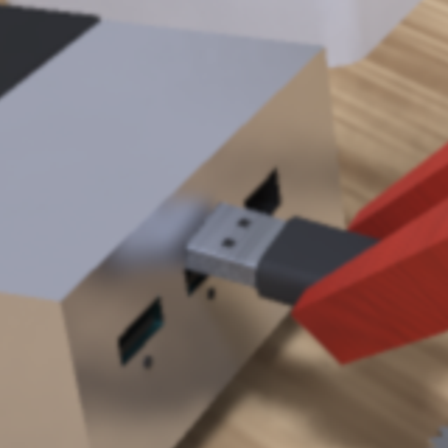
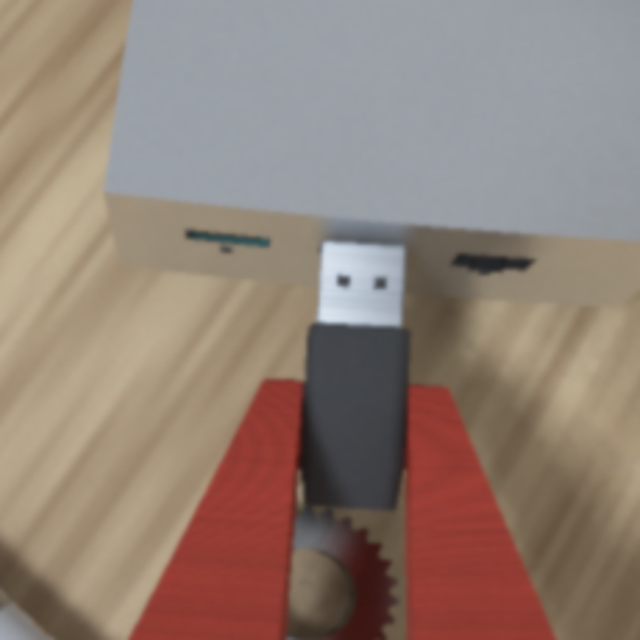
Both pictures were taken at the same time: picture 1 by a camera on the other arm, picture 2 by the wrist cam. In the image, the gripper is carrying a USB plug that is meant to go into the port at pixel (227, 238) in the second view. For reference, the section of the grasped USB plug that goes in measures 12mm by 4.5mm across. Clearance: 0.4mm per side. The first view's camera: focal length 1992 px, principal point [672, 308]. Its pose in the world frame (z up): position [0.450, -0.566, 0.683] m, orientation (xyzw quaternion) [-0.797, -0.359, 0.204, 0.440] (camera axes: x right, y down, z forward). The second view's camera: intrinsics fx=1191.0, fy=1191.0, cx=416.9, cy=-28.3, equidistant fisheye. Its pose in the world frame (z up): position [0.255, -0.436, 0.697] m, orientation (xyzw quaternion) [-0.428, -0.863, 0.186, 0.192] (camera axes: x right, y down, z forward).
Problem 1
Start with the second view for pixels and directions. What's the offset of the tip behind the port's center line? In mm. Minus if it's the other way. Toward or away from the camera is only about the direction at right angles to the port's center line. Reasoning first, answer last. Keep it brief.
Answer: The second view: tip at [364, 244], port at [227, 238]
The first view: tip at [202, 234], port at [141, 331]
Let g be the gap along the axis, d the offset away from the second view's camera, and s the offset to the right in the second view
s ≈ 20.0 mm
In the second view it looks -1.1 mm out along the axis: 0.96 g + 0.28 d - 0.02 s = -1.1
In the first view it looks -16.1 mm across the axis (down is positive): 0.77 d - 0.64 s = -16.1
Solving: g = 0.5 mm, d = -4.3 mm
=> -4.3
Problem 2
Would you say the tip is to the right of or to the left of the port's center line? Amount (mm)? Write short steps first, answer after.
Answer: Tip at [364, 244], port at [227, 238]
Gap along the axis ≈ 0.5 mm
Pushed straight in, it lands at [364, 241]
Its miss has a component of 136.8 px to the right
Scale that way ≈ 6.83 px/mm
Offset = 136.8 / 6.83 = 20.0 mm
=> 20.0 mm right
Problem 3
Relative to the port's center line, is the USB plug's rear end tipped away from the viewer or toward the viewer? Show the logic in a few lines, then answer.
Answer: If it were straight, the USB plug would be seen about 73° from end-on
It's seen about 83° from end-on
Its rear end leans 83 - 73 = 10° away from the viewer, so its tip points toward the viewer
=> away
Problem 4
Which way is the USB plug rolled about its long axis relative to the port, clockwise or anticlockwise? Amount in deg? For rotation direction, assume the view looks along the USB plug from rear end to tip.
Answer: 7° anticlockwise
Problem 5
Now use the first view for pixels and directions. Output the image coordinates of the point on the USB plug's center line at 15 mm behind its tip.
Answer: [293, 260]
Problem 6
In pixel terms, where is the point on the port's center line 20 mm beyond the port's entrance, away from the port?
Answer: [265, 350]
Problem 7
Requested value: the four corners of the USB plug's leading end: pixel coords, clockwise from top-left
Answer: [219, 200], [220, 223], [185, 268], [183, 246]
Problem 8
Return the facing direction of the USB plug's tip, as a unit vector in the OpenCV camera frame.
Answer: [-0.95, -0.27, 0.14]
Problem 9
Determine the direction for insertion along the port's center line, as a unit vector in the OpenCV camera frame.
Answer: [-0.96, -0.14, 0.24]
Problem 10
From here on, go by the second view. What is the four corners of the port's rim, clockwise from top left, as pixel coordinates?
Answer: [184, 228], [271, 238], [269, 248], [184, 239]
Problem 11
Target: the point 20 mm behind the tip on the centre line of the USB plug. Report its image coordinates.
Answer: [356, 381]
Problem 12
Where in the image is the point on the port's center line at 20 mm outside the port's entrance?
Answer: [215, 370]
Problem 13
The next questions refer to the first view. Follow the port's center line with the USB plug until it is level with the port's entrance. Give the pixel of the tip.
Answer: [199, 234]
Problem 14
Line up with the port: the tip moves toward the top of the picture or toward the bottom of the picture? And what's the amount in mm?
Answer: 15.7 mm down
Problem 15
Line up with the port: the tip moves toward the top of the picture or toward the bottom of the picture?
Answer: down
